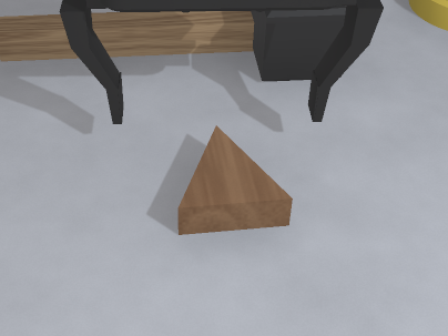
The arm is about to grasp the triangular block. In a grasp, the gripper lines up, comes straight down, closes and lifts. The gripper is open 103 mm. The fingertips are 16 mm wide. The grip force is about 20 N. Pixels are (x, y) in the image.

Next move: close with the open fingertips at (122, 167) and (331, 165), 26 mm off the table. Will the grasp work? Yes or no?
No
